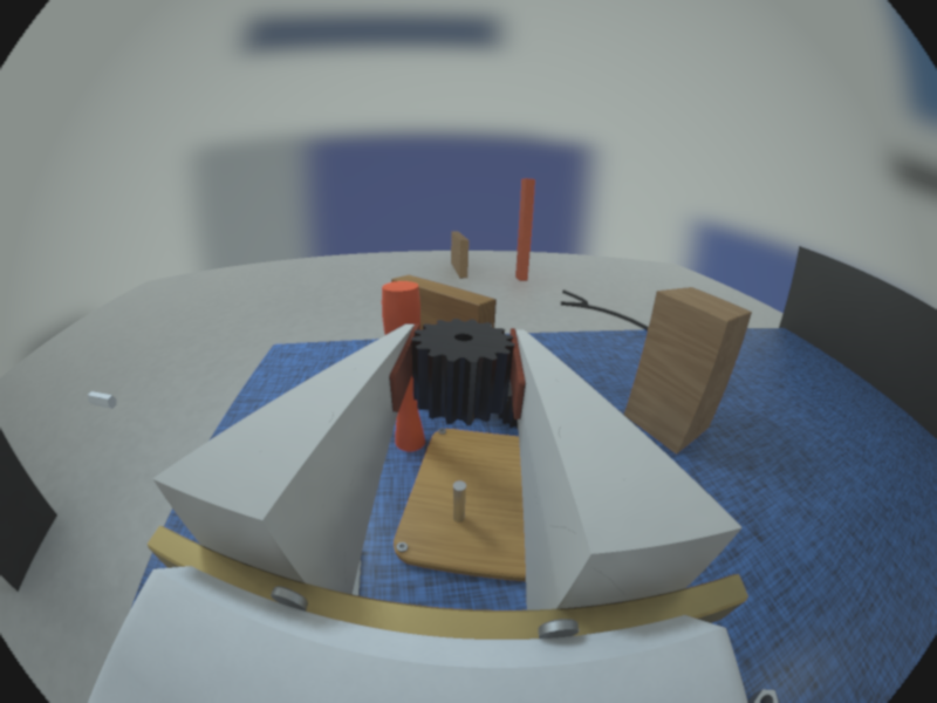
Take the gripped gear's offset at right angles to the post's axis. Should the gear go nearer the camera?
Yes
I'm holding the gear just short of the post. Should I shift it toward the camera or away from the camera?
I should shift it toward the camera.
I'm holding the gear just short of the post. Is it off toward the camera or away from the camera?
It's off away from the camera.
